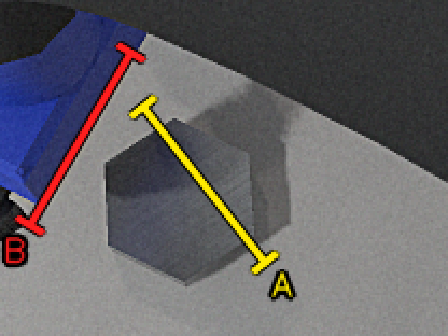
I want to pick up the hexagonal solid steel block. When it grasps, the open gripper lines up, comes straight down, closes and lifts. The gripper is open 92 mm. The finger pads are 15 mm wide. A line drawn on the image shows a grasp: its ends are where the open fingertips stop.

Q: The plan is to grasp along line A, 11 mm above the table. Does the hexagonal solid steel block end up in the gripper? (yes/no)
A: yes
